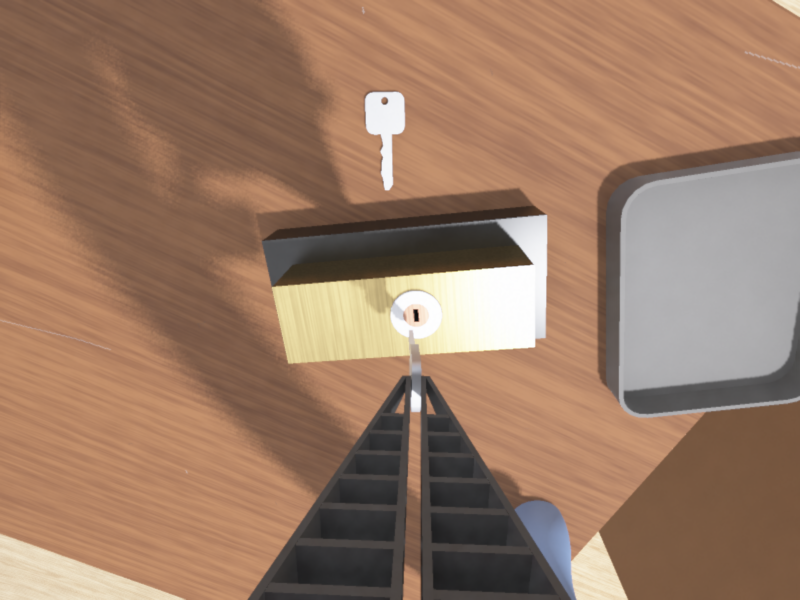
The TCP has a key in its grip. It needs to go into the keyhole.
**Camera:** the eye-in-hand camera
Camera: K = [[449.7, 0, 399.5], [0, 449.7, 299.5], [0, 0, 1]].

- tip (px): (410, 333)
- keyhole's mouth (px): (416, 315)
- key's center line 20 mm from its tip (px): (412, 353)
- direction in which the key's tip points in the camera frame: [-0.02, -0.34, 0.94]
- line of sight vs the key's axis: 24°
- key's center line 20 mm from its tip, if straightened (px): (409, 354)
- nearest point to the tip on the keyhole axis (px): (415, 323)
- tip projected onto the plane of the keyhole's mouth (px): (411, 325)

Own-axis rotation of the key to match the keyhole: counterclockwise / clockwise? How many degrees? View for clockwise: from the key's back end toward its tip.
6° counterclockwise

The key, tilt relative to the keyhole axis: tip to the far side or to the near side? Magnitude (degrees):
2° to the far side

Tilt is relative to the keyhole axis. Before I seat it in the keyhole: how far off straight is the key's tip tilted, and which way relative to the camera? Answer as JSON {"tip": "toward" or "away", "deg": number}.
{"tip": "away", "deg": 2}

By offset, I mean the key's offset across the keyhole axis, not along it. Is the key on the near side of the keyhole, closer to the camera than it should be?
No

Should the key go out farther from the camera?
No

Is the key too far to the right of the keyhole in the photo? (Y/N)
N

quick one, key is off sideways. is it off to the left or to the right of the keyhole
to the left
